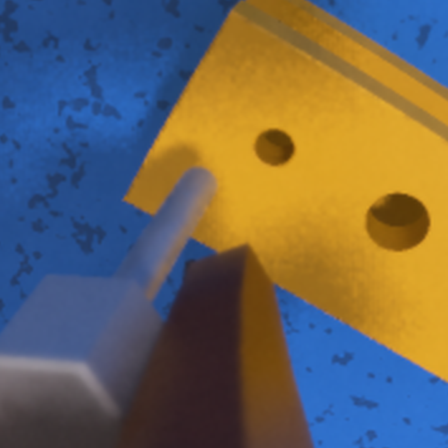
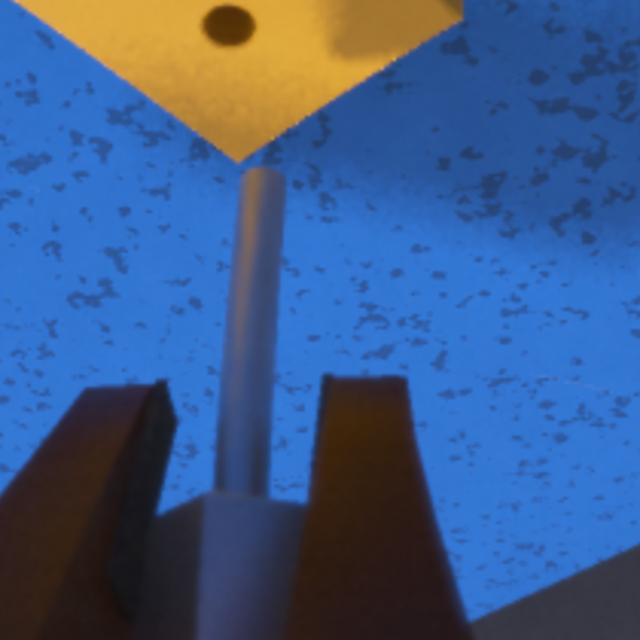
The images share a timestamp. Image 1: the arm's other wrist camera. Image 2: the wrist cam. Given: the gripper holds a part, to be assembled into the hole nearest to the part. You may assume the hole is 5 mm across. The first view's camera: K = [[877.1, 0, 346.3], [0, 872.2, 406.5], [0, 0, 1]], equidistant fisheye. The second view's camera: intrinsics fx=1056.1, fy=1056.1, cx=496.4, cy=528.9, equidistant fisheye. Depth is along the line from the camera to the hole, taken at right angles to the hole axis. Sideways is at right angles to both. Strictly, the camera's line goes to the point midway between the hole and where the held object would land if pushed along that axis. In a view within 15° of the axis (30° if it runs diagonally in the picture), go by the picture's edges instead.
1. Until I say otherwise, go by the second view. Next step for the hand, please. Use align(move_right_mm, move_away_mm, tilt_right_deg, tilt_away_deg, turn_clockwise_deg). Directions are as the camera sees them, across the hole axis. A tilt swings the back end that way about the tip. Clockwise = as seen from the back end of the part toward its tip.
align(-5.8, -2.6, -2, -1, 0)
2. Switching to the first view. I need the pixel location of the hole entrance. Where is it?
(273, 148)
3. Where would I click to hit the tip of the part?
(198, 184)
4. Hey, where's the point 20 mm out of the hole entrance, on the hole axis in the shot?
(250, 212)
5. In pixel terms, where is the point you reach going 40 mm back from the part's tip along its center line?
(68, 397)
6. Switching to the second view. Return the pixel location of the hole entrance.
(229, 27)
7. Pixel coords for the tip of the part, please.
(263, 183)
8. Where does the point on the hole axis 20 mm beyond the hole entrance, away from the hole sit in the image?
(196, 171)
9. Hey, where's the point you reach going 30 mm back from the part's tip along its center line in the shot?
(240, 496)
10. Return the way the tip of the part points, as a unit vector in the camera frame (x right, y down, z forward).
[-0.06, -0.91, 0.42]
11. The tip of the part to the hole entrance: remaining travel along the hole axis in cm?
1.8 cm
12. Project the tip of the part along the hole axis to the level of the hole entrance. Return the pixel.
(283, 58)
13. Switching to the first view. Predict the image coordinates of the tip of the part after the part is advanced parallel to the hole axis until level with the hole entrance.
(226, 132)
